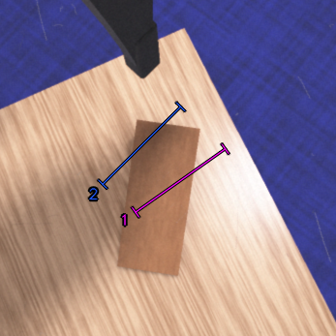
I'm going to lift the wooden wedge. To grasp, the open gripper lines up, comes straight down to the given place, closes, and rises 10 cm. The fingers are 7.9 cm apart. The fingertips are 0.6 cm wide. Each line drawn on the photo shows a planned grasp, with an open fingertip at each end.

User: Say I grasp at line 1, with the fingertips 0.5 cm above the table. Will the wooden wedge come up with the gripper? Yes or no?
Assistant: No
